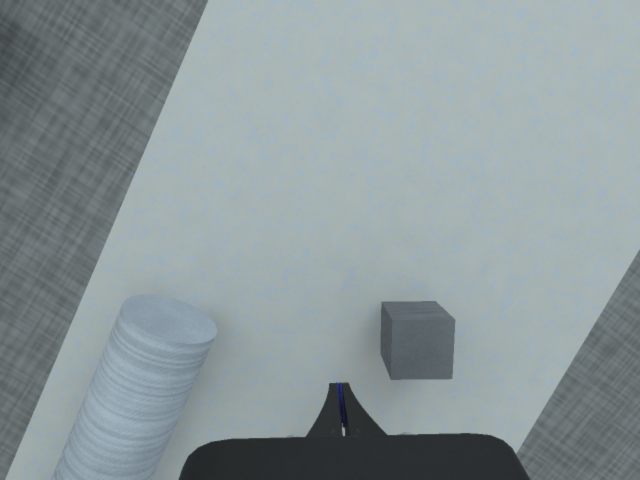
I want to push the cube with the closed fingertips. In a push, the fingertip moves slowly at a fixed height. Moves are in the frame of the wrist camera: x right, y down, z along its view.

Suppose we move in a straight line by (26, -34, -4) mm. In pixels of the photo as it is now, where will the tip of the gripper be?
(400, 308)

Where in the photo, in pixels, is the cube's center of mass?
(414, 337)

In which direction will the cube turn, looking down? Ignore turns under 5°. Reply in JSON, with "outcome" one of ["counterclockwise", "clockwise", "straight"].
{"outcome": "clockwise"}
